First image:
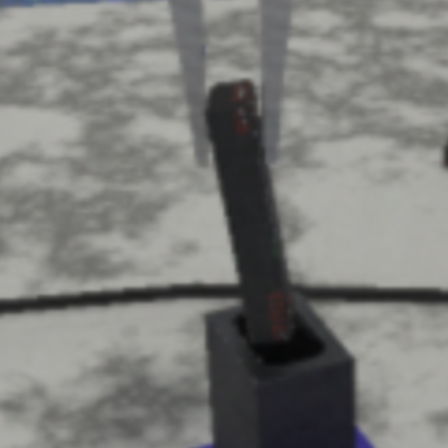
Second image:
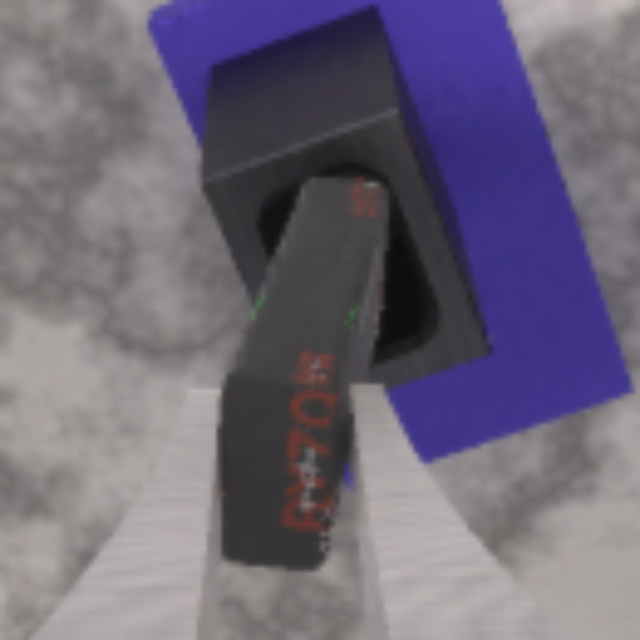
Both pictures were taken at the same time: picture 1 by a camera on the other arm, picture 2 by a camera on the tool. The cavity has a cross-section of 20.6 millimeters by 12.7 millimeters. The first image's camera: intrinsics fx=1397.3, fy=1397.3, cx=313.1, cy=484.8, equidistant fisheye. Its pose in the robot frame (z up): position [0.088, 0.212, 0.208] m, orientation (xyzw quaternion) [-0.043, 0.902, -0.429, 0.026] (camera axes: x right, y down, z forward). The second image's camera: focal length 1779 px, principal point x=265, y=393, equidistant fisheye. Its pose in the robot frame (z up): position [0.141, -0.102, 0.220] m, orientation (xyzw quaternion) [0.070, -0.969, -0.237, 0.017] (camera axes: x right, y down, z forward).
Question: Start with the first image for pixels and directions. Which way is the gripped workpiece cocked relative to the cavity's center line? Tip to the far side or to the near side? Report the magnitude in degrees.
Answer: Near side, 3.4 deg

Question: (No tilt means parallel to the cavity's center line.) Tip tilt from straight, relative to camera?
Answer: 3.4° toward the camera.

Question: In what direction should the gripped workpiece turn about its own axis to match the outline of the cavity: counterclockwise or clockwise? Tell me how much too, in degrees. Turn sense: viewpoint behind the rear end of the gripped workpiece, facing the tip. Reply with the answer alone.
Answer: Counterclockwise, 24.5 deg

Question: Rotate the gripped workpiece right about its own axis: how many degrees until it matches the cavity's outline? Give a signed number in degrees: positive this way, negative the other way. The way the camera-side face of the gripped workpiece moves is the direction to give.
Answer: 24.5

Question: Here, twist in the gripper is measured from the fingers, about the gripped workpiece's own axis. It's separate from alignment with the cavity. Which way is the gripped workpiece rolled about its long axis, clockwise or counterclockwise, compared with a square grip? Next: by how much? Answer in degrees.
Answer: Clockwise, 5.0 deg

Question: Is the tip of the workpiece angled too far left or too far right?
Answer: Too far right

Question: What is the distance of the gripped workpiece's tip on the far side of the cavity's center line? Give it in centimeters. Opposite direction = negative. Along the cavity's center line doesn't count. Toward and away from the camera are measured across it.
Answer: 0.23

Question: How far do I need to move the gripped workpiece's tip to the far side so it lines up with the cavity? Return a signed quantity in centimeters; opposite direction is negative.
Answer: -0.23
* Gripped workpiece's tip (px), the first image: x=272, y=322
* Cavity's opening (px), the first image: x=278, y=334
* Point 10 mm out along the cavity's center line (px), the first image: x=276, y=293
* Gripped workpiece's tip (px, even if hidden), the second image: x=341, y=255
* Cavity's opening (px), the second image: x=349, y=270
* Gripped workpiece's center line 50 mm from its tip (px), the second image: x=277, y=469
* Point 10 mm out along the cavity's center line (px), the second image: x=354, y=310
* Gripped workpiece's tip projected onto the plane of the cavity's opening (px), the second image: x=341, y=249
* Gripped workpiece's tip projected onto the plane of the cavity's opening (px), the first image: x=273, y=328
